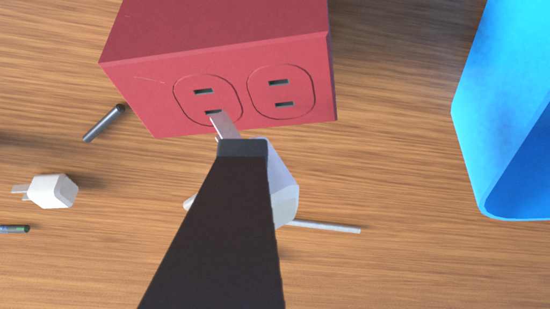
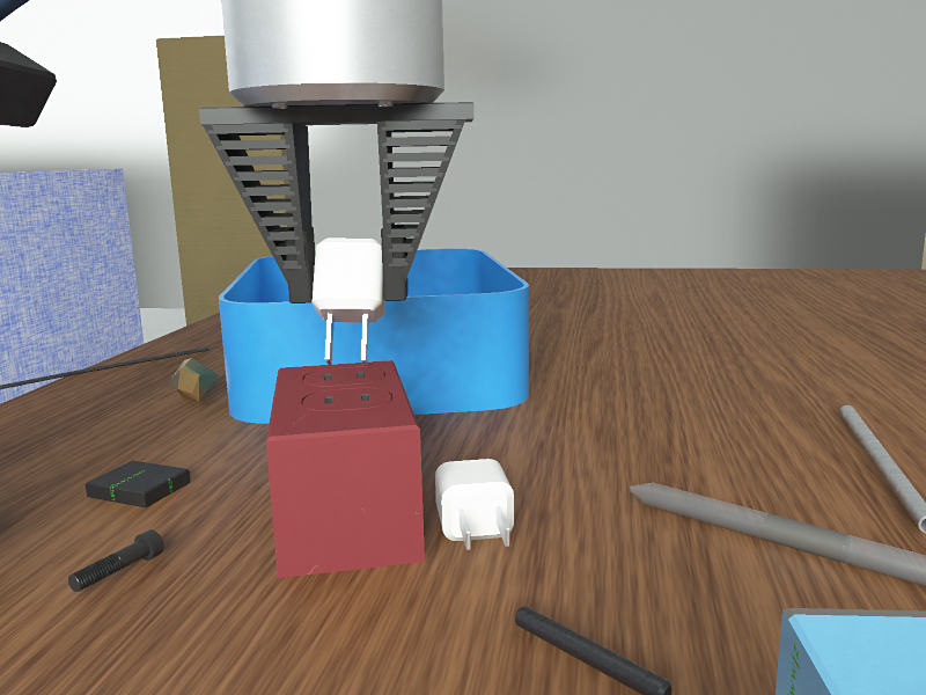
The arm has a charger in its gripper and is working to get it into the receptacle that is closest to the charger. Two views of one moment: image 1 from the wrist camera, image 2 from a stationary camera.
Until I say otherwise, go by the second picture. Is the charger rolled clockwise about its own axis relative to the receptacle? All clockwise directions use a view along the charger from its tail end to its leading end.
yes
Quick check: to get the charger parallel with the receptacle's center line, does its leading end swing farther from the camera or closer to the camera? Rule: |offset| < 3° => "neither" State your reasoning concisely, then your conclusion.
If it were straight, the charger would be seen about 75° from end-on
It's seen about 105° from end-on
Its tail end leans 105 - 75 = 30° farther from the camera, so its leading end points closer to the camera
=> farther
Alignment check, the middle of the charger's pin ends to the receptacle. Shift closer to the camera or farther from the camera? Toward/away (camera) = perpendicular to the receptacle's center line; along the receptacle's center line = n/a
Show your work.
The second picture: leading end at (346, 362), receptacle at (347, 398)
The first picture: leading end at (219, 124), receptacle at (208, 102)
Let g be the gap along the axis, d the offset away from the second picture's camera, and s the offset to the right in the second picture
s ≈ 0.3 mm
In the second picture it looks 12.7 mm out along the axis: 0.96 g + 0.3 d = 12.7
In the first picture it looks 5.4 mm across the axis (right is positive): 0.92 d + 0.4 s = 5.4
Solving: g = 11.4 mm, d = 5.7 mm
=> closer
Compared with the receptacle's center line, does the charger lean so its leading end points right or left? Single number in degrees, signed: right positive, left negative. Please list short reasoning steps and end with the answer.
Leading end at (346, 362)
30 mm back along its center line: (350, 283)
If it were straight, that would be at (341, 279)
The difference has a component of 9.0 px right
At about 2.83 px/mm, that's 9.0 / 2.83 = 3.2 mm
Its tail end leans asin(3.2 / 30) = 6° that way, so its leading end points left
=> -6
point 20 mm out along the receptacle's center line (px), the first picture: (202, 142)
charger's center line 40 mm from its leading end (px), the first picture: (269, 206)
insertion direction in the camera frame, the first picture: [0.03, -0.83, 0.56]
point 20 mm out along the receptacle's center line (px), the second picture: (344, 343)
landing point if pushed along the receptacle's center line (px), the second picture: (348, 394)
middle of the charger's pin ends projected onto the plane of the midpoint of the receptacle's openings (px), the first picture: (222, 101)
